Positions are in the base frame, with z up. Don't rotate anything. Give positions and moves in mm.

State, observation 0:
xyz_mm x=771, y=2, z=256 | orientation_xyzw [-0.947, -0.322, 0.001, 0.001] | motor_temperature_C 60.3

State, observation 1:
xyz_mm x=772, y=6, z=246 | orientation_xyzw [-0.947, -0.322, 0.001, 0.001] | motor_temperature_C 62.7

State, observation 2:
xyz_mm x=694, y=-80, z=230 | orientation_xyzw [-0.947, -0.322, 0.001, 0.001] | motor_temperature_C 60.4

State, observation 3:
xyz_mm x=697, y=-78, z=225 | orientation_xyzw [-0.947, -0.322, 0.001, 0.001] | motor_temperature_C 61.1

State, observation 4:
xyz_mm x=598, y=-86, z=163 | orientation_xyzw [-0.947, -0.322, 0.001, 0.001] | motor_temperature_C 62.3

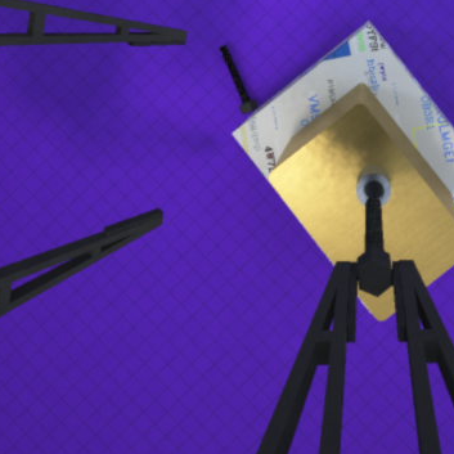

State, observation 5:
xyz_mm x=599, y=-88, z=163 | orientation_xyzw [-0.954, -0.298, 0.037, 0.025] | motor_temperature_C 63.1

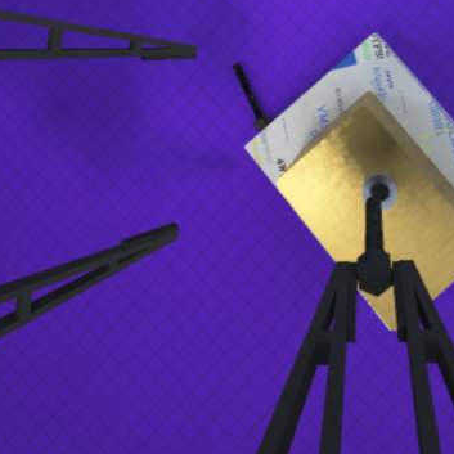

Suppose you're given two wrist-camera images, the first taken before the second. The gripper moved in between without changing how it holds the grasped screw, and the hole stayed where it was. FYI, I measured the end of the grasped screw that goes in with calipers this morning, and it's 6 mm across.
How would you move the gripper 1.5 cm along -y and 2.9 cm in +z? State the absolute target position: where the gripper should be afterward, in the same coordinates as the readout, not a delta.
x=599, y=-103, z=192
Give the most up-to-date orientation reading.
[-0.954, -0.298, 0.037, 0.025]
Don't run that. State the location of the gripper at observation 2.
x=694, y=-80, z=230
